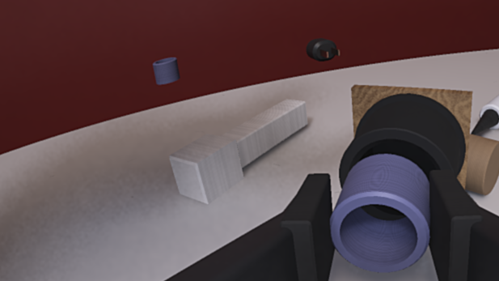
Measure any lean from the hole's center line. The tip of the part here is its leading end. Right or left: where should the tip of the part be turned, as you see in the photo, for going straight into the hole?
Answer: right

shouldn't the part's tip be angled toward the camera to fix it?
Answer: yes

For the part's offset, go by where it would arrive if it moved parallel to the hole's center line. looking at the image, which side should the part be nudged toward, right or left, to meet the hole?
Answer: right

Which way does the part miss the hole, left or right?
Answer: left

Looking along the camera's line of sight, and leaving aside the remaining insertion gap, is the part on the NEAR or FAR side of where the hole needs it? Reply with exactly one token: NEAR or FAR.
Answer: FAR

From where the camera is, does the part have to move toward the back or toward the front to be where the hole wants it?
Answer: front
